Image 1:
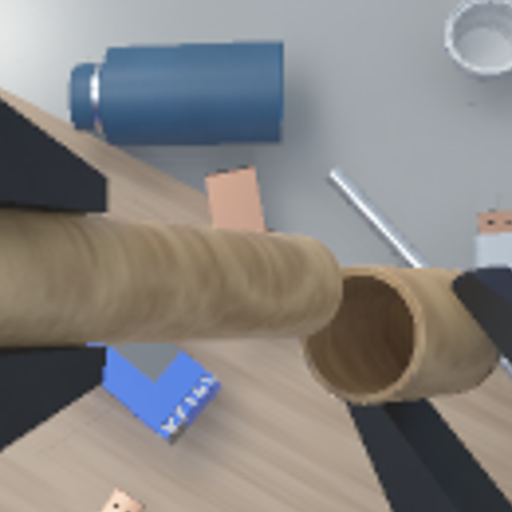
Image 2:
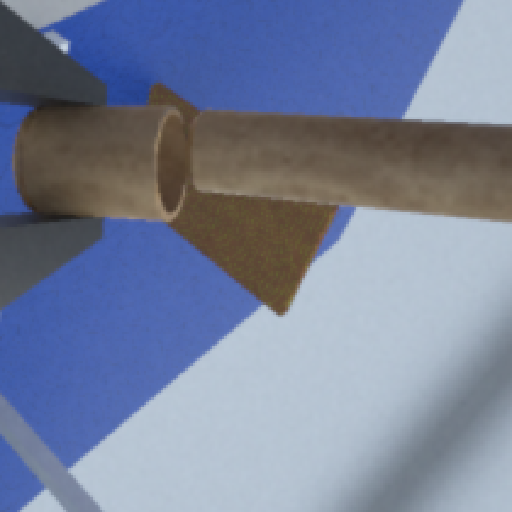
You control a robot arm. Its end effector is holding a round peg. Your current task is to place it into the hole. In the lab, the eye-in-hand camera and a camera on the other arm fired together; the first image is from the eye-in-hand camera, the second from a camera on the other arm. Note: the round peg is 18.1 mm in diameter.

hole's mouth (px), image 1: (359, 335)
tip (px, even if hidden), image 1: (301, 286)
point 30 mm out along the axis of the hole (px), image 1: (258, 338)
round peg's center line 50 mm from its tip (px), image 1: (133, 281)
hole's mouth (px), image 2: (172, 163)
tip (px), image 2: (195, 149)
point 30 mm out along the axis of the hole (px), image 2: (326, 168)
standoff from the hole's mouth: 1 mm
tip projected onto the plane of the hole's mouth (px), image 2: (190, 149)
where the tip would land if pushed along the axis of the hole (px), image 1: (304, 286)
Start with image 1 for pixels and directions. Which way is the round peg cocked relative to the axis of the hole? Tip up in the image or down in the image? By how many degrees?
down, 0.2°
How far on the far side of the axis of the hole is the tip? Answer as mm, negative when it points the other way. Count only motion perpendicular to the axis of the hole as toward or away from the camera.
11
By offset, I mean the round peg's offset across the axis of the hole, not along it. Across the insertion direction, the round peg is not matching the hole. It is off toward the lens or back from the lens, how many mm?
Back from the lens, 11 mm.
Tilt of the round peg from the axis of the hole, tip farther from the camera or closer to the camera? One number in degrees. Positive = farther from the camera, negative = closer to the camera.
3.8
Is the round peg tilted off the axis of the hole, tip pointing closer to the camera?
no
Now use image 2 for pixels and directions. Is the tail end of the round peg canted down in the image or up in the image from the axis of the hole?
down
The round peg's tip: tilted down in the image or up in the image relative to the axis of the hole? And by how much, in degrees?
up, 3.2°
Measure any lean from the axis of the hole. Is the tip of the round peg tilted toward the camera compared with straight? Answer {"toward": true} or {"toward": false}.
{"toward": false}
